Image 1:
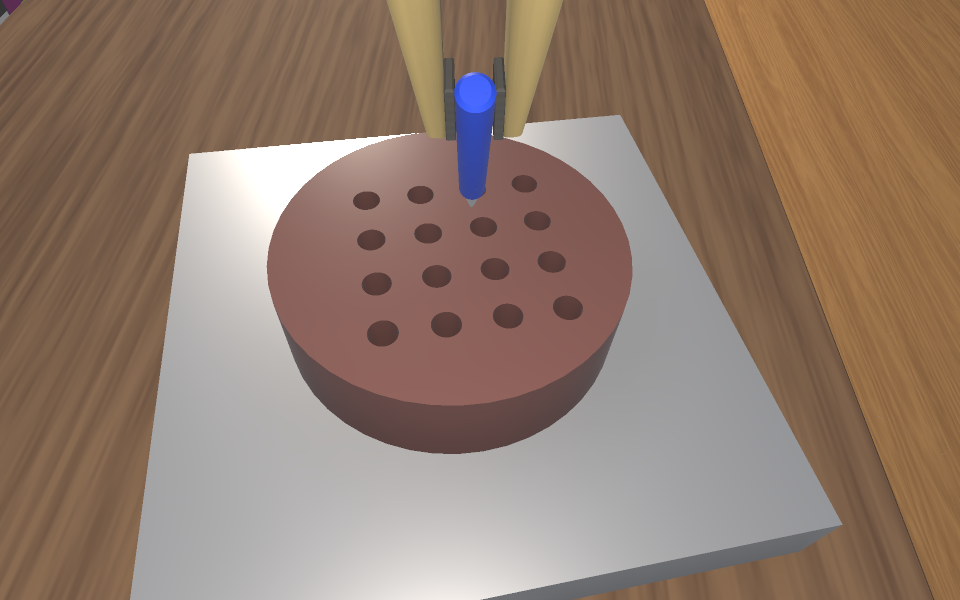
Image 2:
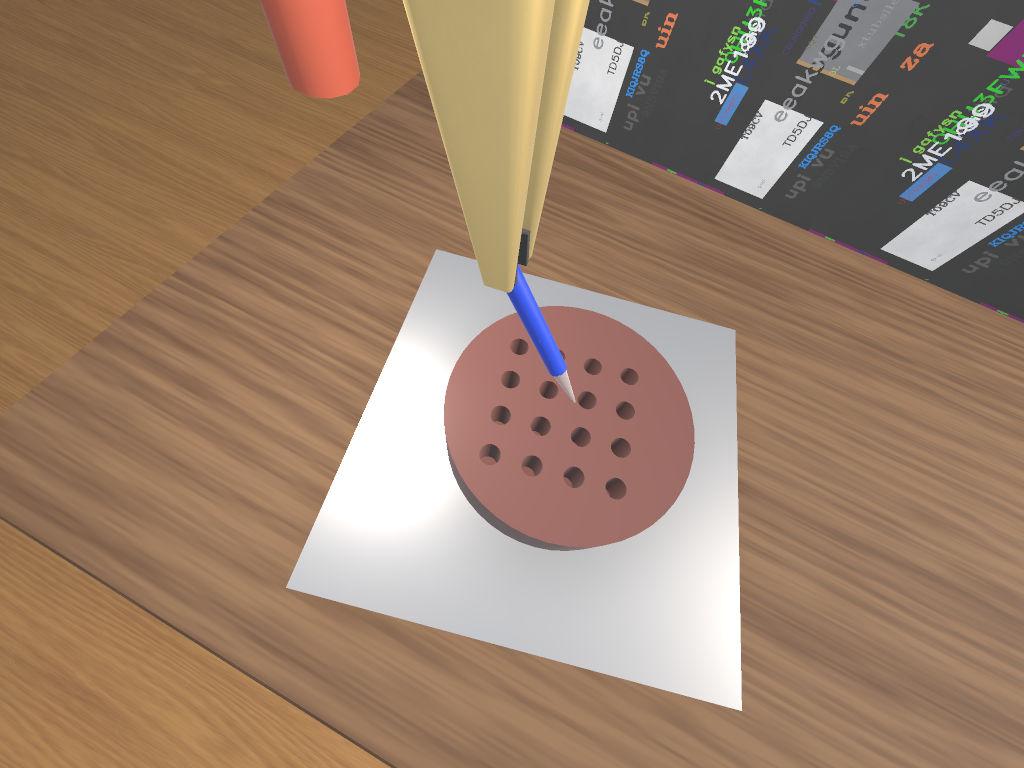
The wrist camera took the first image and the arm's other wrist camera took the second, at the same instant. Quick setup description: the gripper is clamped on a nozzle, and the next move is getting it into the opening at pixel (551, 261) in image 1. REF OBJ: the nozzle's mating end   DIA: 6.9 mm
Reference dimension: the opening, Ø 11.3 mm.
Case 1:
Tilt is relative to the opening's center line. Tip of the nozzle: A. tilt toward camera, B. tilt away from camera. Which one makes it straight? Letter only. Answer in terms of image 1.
A

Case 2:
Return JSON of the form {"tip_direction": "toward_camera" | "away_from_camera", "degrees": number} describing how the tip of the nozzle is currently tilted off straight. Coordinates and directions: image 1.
{"tip_direction": "away_from_camera", "degrees": 33}

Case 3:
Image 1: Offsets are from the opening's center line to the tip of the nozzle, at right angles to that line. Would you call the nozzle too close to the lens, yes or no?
No

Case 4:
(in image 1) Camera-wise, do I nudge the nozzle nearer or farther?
nearer

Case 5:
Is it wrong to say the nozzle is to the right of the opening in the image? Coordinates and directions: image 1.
Yes

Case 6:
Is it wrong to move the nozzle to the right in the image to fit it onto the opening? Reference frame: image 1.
No

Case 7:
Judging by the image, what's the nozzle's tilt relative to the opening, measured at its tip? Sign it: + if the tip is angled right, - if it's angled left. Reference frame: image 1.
-3°
